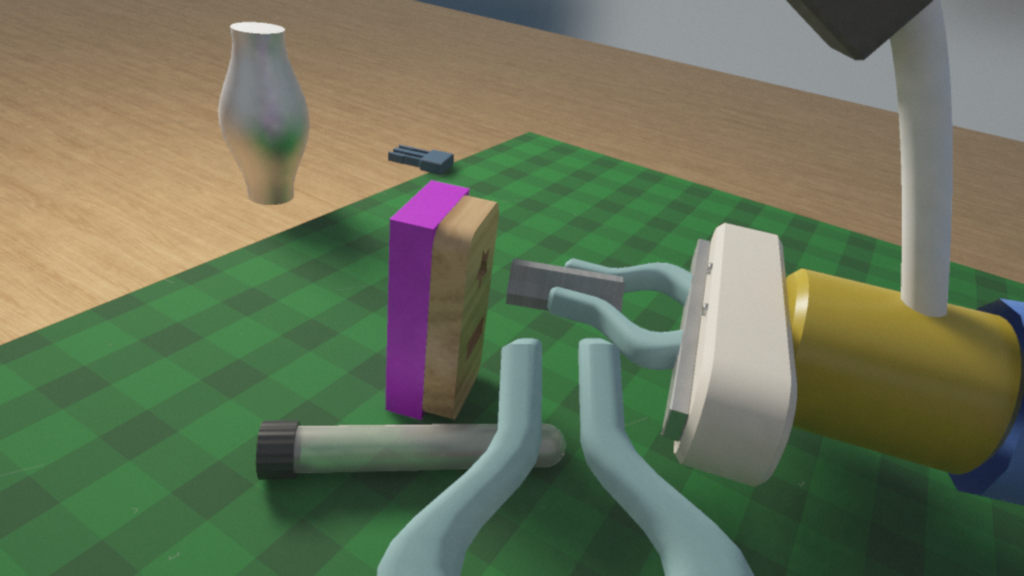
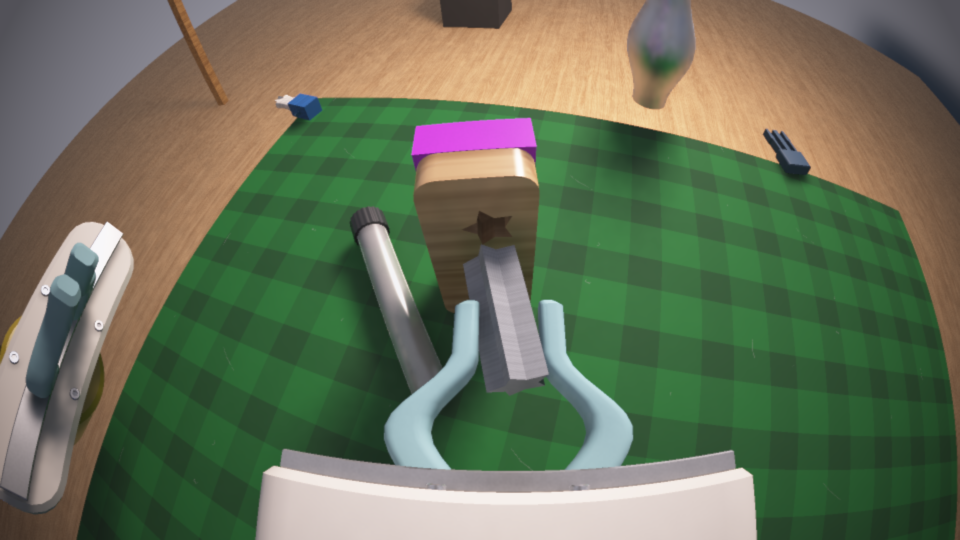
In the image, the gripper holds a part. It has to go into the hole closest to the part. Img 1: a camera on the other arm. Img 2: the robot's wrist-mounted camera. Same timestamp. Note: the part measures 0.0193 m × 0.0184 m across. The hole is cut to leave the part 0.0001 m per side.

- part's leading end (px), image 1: (509, 280)
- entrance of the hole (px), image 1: (482, 267)
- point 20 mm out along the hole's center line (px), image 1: (529, 278)
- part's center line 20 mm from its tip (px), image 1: (557, 288)
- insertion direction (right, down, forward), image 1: [-0.96, -0.23, 0.16]
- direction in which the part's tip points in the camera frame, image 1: [-0.99, -0.16, 0.03]
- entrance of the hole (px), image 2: (489, 228)
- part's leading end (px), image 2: (491, 259)
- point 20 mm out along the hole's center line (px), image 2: (491, 274)
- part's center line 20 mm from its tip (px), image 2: (502, 308)
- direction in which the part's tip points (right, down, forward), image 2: [-0.17, -0.82, 0.54]
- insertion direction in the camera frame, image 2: [-0.02, -0.84, 0.55]
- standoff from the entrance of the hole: 11.7 mm
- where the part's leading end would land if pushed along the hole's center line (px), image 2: (490, 233)
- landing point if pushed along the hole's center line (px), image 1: (482, 273)
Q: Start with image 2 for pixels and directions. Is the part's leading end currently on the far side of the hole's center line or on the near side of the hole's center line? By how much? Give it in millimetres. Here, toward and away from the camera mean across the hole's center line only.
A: 3.0 mm to the far side
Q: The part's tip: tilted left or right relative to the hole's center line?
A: left
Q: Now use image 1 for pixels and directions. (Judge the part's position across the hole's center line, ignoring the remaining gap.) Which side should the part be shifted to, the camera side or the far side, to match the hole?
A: The camera side, 1.6 mm.
